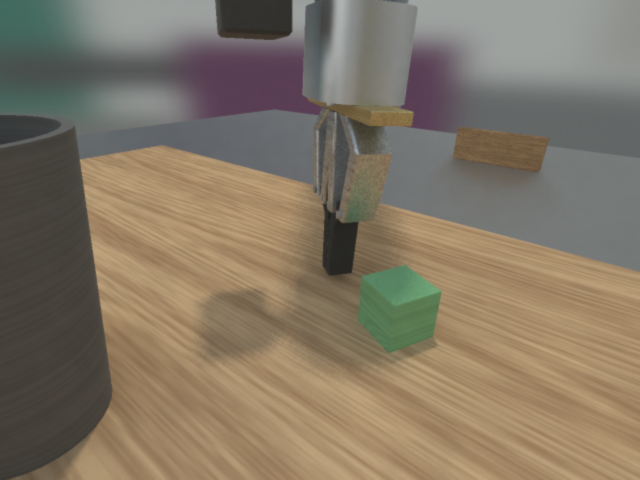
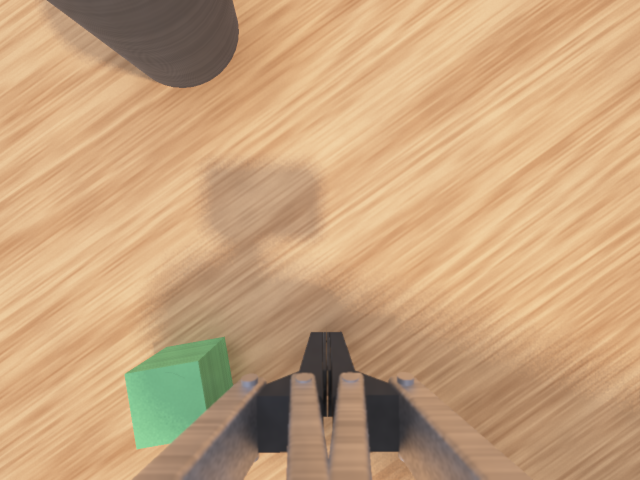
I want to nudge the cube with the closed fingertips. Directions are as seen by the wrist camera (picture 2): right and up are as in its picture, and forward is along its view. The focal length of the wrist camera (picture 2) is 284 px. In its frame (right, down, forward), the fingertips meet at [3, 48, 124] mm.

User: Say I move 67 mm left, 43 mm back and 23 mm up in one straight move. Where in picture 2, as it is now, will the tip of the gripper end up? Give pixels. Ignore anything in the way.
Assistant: [95, 327]

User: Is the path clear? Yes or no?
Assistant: Yes

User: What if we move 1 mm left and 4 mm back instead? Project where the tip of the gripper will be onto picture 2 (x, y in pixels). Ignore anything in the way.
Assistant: [324, 352]

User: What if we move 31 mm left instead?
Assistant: [255, 349]

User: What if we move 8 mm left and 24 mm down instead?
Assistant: [307, 404]
